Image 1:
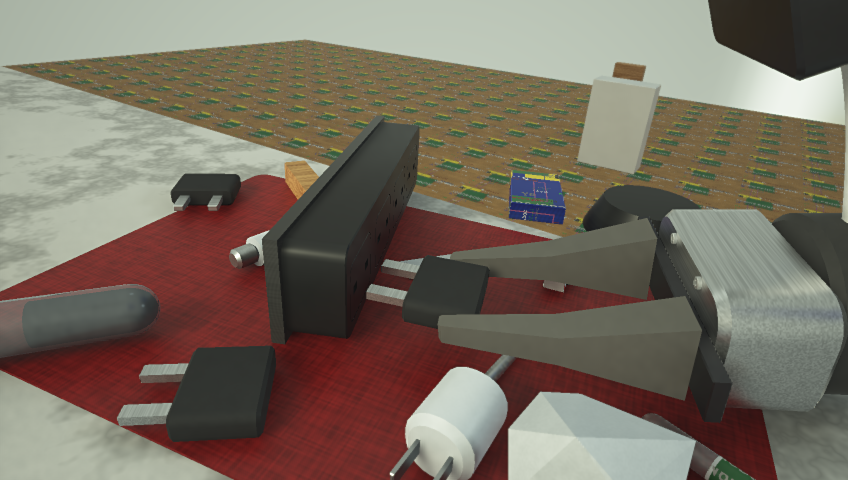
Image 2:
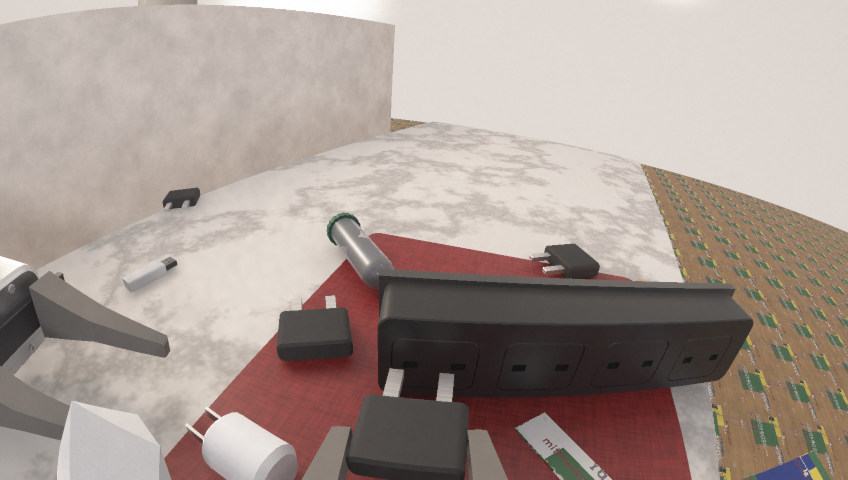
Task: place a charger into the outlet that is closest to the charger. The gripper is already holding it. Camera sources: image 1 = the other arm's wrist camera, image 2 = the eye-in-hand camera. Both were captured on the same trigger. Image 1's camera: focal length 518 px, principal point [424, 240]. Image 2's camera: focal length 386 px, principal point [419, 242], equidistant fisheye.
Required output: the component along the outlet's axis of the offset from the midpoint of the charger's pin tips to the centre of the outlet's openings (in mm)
8.4
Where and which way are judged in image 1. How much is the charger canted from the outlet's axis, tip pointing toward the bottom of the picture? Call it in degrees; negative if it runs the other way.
-4
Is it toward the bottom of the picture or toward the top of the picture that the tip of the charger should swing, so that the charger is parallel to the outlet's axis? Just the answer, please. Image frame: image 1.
down
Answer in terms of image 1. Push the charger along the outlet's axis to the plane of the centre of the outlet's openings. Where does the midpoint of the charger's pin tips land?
[358, 275]
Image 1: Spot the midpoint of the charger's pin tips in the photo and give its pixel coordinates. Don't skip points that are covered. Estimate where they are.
[375, 277]
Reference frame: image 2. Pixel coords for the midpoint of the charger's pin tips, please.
[421, 373]
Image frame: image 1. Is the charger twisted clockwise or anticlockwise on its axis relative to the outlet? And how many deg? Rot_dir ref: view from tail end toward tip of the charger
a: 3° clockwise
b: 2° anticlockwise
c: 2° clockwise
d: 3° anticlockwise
d
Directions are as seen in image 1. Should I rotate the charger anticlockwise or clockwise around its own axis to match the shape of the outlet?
clockwise
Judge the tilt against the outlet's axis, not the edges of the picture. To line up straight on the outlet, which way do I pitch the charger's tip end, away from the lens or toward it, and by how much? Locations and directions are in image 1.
Toward the lens, 4°
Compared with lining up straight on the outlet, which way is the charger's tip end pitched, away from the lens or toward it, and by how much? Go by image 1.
Away from the lens, 4°
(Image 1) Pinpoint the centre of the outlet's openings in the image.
[361, 275]
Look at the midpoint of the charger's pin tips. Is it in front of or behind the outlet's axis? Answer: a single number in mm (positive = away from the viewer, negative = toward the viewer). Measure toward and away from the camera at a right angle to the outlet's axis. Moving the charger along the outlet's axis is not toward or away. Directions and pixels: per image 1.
-6.5
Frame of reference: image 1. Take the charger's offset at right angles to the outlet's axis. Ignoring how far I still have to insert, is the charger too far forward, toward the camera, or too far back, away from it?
It's too far forward.
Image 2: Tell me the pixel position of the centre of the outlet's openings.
[434, 366]
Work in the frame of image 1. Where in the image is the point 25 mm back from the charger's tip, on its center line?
[426, 288]
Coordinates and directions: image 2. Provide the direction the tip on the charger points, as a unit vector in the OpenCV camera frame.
[0.13, -0.46, 0.88]
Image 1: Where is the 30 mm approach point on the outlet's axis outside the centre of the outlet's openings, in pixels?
[422, 282]
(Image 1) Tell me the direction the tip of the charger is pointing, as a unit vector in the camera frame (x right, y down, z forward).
[-0.97, -0.18, 0.17]
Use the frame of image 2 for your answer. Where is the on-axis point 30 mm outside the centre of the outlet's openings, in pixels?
[434, 416]
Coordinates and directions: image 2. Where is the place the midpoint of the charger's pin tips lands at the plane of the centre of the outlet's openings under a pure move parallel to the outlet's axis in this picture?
[422, 360]
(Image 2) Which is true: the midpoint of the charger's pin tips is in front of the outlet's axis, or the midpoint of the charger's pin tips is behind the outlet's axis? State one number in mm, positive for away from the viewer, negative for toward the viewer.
-3.5
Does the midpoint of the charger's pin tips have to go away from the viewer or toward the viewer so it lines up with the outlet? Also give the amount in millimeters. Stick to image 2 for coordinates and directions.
3.5 mm away
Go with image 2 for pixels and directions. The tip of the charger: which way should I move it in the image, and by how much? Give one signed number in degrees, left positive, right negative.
6°
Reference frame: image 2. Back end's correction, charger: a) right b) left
a
